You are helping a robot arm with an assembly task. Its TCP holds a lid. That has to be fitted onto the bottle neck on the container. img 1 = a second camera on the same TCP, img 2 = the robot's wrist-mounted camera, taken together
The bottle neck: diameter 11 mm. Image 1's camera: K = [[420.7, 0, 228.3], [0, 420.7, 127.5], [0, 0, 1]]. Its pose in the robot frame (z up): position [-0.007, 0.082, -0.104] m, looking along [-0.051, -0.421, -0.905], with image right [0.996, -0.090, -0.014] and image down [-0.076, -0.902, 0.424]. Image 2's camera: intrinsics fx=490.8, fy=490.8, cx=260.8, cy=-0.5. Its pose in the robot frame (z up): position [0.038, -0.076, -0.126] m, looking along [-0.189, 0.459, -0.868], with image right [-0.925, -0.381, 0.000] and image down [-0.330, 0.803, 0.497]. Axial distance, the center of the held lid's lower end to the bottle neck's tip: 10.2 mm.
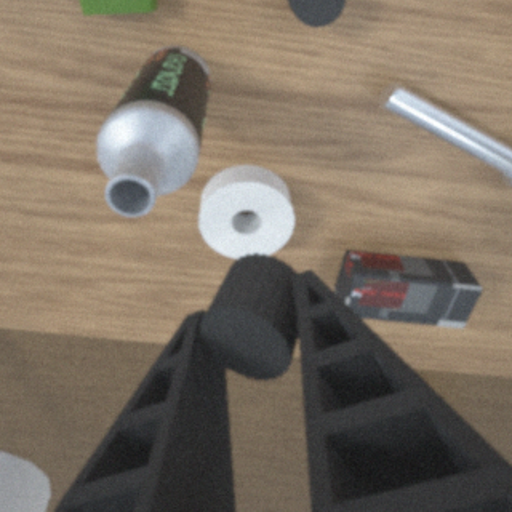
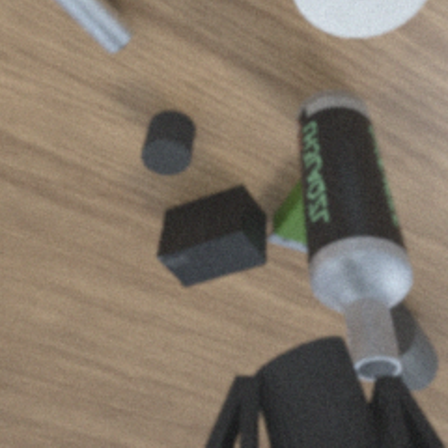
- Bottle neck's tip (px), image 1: (130, 197)
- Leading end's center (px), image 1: (267, 287)
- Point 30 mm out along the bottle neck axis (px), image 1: (85, 308)
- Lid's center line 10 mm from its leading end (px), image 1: (252, 324)
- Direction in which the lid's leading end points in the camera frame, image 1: [0.36, -0.39, 0.85]
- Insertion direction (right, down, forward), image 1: [0.01, -0.42, 0.91]
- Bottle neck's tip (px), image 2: (377, 369)
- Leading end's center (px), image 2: (299, 359)
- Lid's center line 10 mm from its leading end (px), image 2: (321, 428)
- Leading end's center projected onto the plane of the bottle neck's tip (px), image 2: (295, 300)
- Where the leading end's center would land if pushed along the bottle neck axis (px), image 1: (264, 253)

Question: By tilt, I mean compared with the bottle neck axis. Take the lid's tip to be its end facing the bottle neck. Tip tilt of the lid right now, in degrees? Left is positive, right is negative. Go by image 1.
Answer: -20°

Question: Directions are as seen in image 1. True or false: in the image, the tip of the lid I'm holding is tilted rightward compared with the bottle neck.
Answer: True

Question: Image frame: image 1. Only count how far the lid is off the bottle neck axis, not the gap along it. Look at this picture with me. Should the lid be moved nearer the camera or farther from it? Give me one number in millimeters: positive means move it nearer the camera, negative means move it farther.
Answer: +12 mm

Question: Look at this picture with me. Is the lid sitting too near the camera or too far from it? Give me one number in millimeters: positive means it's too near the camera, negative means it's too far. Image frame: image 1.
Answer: -12 mm

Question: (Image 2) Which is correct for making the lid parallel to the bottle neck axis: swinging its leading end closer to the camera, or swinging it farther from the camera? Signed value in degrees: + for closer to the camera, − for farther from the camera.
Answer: -13
